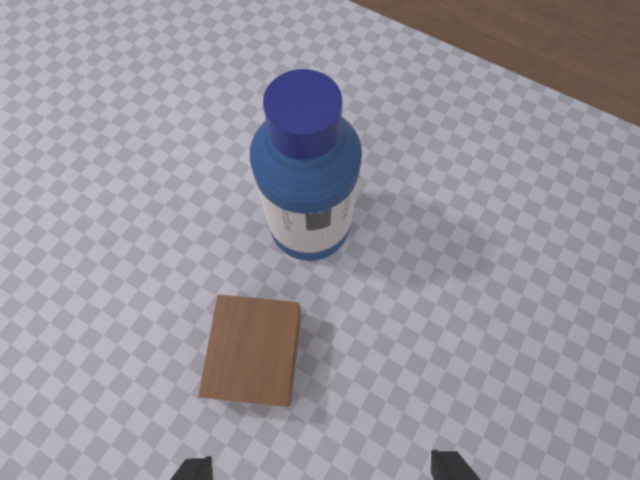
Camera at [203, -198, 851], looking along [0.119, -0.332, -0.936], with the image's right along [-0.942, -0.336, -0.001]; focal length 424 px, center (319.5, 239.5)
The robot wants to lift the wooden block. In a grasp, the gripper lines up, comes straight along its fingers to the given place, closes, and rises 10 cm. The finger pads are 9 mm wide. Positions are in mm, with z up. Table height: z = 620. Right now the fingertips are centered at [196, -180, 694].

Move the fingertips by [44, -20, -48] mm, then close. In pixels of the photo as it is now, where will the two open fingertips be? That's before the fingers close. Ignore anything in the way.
[170, 369] and [324, 365]

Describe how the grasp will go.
It's held firmly, and lifts cleanly.

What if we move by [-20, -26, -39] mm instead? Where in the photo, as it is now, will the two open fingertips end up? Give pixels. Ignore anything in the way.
[302, 406] and [468, 401]

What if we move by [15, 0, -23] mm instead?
[191, 443] and [377, 437]

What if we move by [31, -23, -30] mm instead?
[186, 370] and [356, 366]

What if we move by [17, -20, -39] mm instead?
[218, 391] and [382, 387]

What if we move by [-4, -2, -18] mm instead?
[235, 457] and [429, 452]
